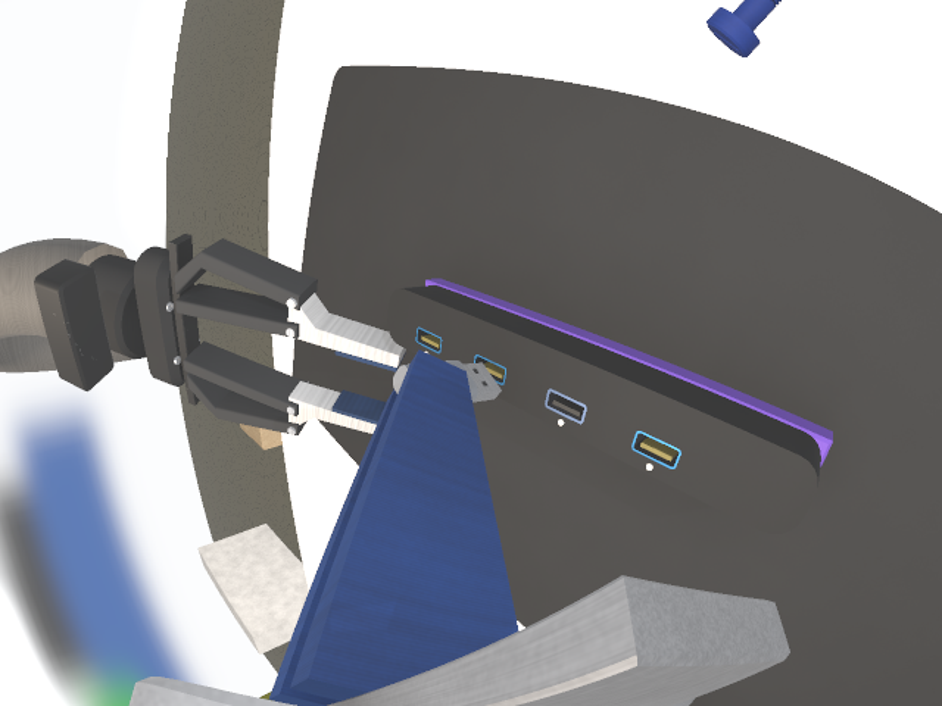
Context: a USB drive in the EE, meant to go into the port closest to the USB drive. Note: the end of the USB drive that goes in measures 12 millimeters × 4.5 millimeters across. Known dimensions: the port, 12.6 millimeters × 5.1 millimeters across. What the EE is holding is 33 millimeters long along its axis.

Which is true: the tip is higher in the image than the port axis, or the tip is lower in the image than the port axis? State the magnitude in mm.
Lower, 3.4 mm
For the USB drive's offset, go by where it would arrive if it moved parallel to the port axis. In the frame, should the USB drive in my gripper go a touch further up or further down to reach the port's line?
up
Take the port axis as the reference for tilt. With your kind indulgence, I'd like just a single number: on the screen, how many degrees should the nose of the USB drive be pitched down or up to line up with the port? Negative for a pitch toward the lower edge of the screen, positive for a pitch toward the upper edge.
+7°
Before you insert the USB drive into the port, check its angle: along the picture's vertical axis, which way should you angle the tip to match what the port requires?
Up
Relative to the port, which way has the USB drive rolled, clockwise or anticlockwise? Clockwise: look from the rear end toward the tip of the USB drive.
Clockwise
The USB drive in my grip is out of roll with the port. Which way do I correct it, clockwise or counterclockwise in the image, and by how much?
Counterclockwise, by 26°.
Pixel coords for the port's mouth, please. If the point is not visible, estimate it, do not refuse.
(489, 369)
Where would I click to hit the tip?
(488, 380)
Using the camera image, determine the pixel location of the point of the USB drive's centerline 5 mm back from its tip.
(478, 381)
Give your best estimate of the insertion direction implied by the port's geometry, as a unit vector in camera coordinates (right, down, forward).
[0.68, -0.17, 0.71]
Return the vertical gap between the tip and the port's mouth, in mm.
1.8 mm
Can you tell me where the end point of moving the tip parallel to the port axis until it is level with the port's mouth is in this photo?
(492, 379)
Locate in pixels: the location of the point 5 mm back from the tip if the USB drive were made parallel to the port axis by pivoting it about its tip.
(478, 384)
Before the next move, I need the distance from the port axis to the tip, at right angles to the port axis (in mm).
3.4 mm
